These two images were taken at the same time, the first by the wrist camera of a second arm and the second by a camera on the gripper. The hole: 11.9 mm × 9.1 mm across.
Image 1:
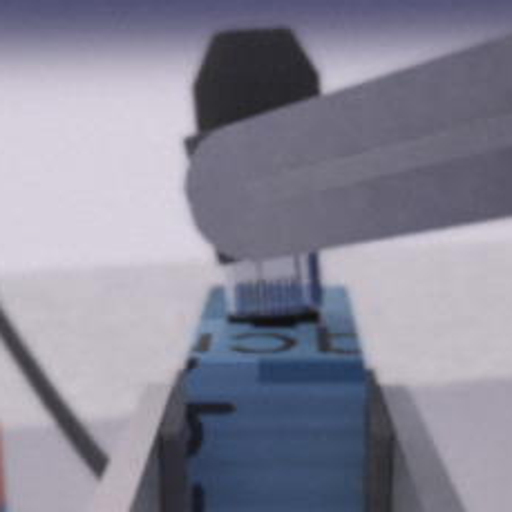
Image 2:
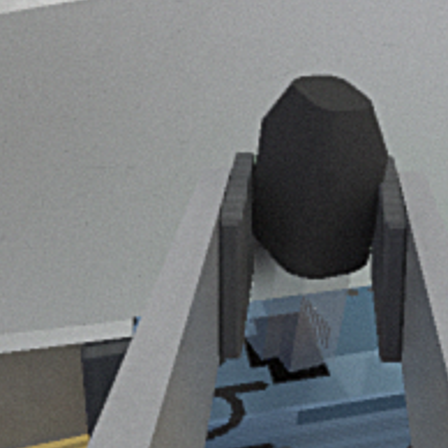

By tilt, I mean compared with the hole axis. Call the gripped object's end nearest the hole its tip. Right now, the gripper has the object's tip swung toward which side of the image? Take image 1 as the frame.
Right

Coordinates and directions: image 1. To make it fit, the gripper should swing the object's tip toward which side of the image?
Left

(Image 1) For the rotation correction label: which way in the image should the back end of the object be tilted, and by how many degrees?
Right, 5°

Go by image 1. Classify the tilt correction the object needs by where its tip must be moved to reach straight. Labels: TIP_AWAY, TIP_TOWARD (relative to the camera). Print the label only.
TIP_AWAY

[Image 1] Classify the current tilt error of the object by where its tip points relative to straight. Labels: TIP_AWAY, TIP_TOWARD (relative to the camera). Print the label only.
TIP_TOWARD
